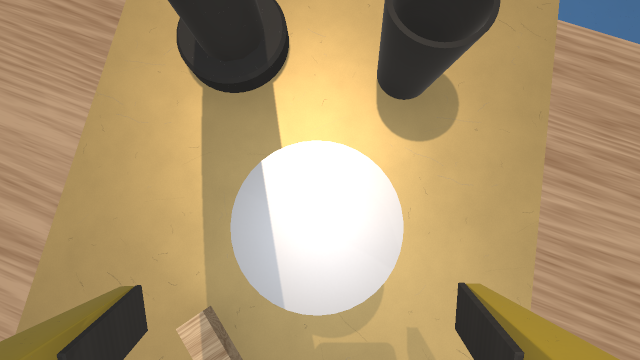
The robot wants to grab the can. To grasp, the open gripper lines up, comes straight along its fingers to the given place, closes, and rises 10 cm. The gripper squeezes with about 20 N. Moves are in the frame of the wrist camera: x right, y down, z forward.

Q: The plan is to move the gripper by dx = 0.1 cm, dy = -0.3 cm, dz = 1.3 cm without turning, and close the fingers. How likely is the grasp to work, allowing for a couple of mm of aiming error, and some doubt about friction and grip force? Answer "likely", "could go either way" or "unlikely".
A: unlikely

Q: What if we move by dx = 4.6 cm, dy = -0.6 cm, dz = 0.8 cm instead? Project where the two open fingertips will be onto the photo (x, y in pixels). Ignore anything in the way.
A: [280, 282] and [571, 279]

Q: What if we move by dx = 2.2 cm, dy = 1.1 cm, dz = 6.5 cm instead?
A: [250, 278] and [444, 276]
